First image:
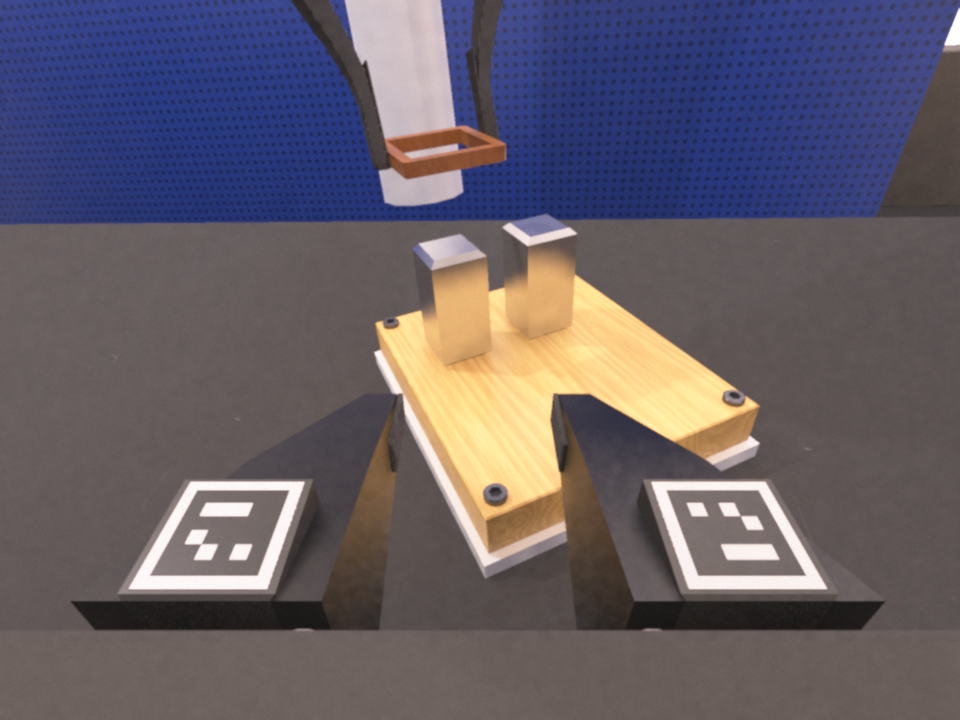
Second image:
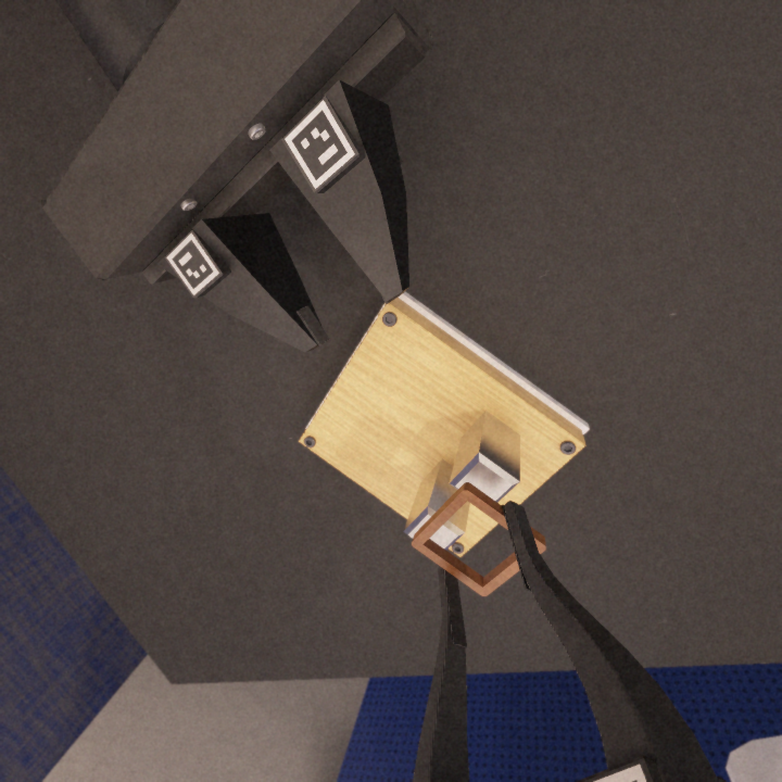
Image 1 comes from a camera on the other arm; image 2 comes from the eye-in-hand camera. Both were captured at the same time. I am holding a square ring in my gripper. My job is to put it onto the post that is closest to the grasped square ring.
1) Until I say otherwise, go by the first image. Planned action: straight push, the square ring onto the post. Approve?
Yes. It's lined up and straight, so slide it straight on.
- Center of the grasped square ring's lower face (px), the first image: x=438, y=157
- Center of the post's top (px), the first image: x=447, y=246
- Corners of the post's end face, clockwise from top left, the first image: x=418, y=243, x=460, y=234, x=478, y=249, x=434, y=260
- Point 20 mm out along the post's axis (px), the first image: x=441, y=187
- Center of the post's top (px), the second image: x=483, y=485
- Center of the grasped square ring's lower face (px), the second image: x=476, y=536
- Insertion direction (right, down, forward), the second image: [0.27, -0.38, 0.88]
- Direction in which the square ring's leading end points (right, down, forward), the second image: [0.27, -0.38, 0.88]
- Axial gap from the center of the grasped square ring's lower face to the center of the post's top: 29 mm
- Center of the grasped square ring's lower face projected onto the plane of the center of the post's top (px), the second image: x=483, y=485
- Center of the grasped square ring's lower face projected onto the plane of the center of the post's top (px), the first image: x=447, y=246
